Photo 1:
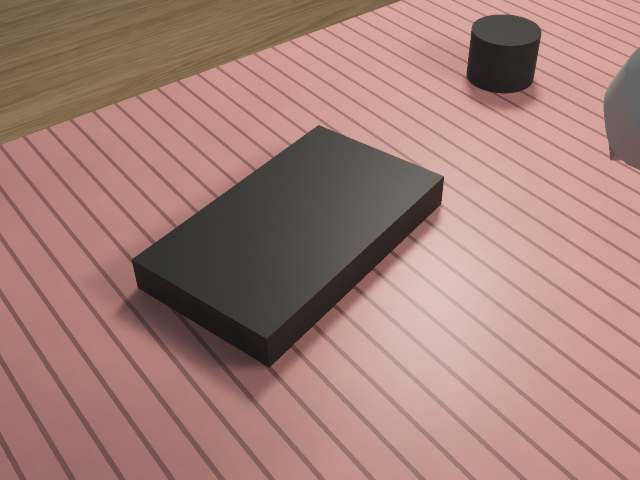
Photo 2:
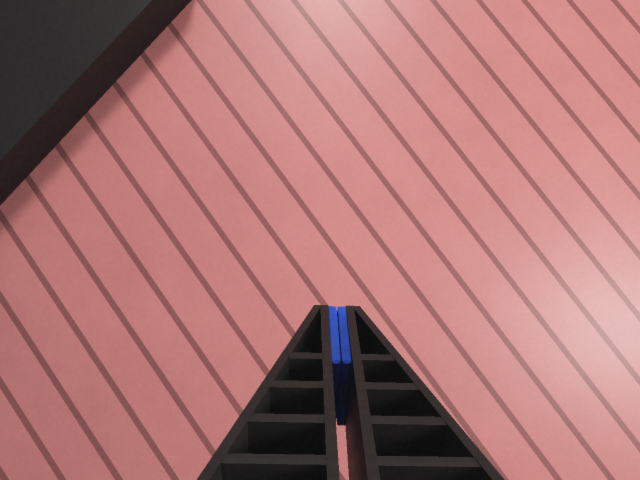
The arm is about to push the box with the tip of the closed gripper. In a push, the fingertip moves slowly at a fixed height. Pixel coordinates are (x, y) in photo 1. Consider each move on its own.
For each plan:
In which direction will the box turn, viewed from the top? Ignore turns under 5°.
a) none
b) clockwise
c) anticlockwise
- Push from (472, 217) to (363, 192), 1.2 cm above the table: c
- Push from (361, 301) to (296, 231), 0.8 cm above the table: a
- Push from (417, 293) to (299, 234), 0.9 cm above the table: a
